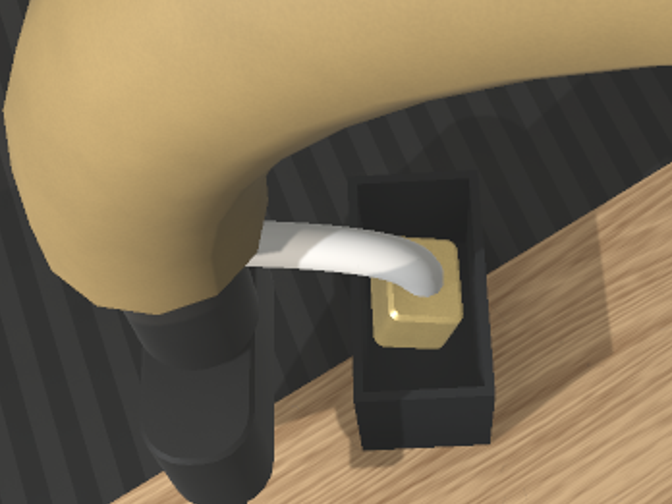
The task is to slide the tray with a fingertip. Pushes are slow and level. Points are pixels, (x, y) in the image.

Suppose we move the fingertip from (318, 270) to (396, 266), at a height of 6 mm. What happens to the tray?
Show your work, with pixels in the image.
In the image, it goes mostly right.
The center of mass is at (419, 316). Projected to the push's height, it's at (420, 335).
The push's line passes above the center of mass.
Pushing right, above the center of mass, turns it clockwise.
Answer: It slides, and turns clockwise by about 25° (seen from above).
